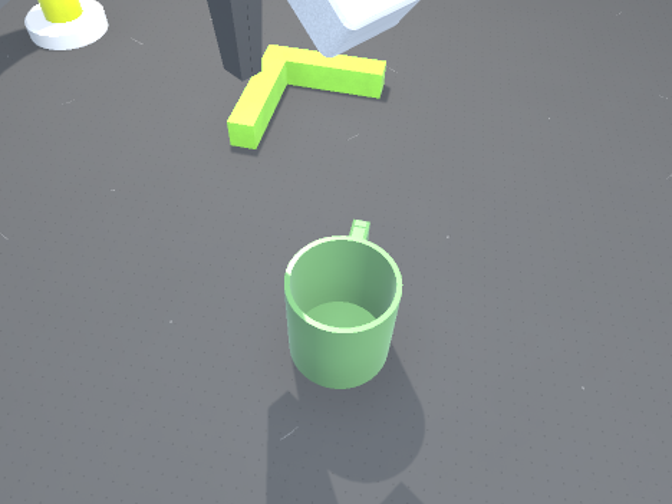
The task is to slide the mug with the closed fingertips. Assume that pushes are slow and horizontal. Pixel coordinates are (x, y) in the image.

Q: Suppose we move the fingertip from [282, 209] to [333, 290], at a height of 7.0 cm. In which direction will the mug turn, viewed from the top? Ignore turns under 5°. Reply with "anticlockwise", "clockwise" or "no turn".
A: anticlockwise
